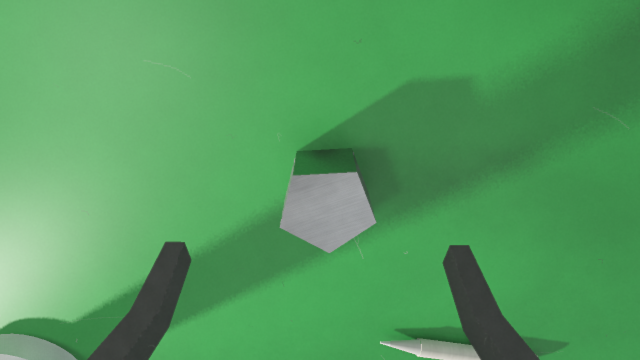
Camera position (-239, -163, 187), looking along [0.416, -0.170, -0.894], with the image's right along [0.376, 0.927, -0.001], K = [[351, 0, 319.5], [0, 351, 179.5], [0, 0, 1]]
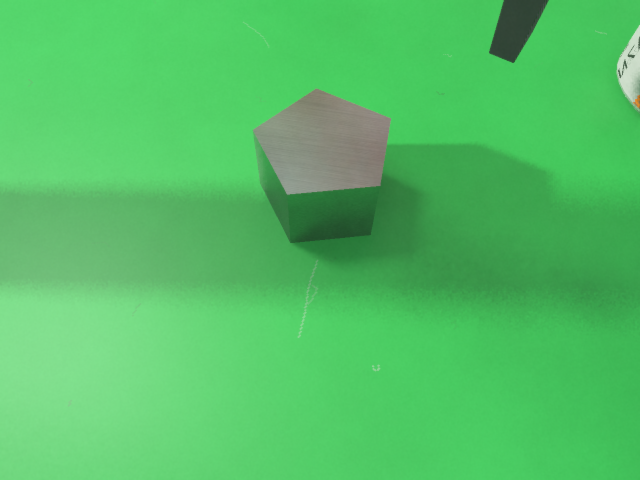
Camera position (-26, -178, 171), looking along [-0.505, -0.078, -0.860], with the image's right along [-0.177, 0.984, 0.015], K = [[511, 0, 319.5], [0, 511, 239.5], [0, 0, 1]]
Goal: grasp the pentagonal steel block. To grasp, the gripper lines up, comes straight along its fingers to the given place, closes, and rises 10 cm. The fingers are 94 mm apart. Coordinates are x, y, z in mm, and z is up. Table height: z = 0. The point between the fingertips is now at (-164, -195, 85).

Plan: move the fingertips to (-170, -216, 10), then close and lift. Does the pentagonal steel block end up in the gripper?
No

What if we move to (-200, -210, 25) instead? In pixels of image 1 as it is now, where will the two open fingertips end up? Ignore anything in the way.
(164, 127) and (359, 129)

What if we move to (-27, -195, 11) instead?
(325, 328) and (456, 330)

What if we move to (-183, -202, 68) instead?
(161, 195) and (403, 198)

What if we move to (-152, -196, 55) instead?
(222, 232) and (428, 234)
